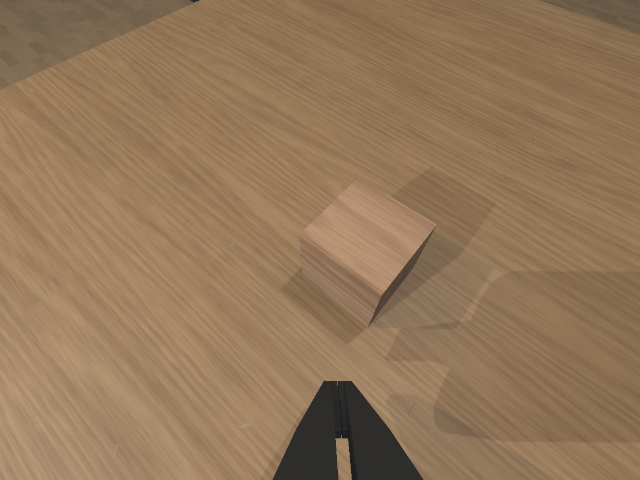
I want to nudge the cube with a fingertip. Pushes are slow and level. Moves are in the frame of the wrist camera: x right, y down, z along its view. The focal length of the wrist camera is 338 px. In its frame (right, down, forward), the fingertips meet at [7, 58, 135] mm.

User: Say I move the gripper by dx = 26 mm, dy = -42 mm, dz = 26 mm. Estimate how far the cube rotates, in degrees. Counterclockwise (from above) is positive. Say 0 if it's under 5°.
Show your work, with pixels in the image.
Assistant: The push goes from [337, 384] to [389, 272].
In the image, it goes mostly up.
The center of mass is at [363, 253]. Projected to the push's height, it's at [364, 245].
The push's line passes right of the center of mass.
Pushing up, right of the center of mass, turns it counterclockwise.
Answer: 22
